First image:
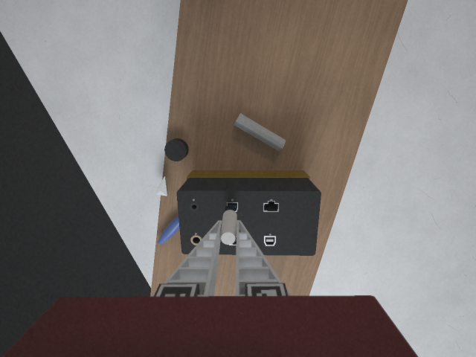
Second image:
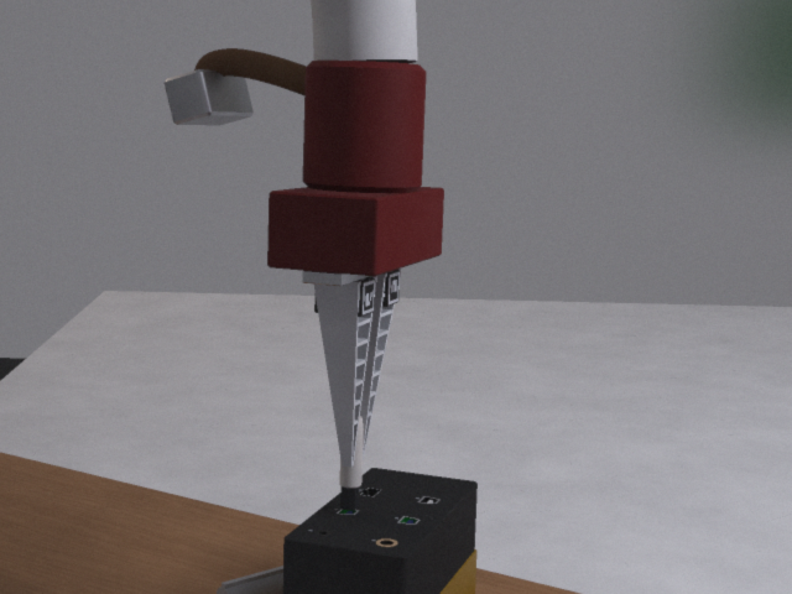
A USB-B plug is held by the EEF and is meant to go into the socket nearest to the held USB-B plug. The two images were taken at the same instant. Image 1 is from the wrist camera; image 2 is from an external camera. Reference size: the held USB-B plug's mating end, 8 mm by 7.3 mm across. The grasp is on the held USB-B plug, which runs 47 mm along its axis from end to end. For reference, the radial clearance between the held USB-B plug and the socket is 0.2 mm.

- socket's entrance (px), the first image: (232, 207)
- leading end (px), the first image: (230, 209)
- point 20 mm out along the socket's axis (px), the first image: (231, 217)
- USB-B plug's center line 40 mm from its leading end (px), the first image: (228, 233)
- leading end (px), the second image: (349, 508)
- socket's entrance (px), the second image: (348, 511)
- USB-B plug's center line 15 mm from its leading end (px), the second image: (350, 479)
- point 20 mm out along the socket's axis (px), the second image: (349, 473)
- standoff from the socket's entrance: 3 mm
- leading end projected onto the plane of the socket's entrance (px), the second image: (349, 513)
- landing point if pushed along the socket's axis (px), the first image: (230, 208)

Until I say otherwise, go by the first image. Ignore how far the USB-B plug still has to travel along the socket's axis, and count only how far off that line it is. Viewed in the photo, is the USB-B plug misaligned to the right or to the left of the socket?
Left

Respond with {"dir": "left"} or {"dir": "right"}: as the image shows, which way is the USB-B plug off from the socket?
{"dir": "left"}

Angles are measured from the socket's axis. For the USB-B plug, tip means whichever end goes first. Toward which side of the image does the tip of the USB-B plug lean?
Left

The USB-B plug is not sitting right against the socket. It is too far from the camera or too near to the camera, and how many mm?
Too far from the camera, by 2 mm.

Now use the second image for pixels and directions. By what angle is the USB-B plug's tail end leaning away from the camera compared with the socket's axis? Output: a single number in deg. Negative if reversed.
1.6
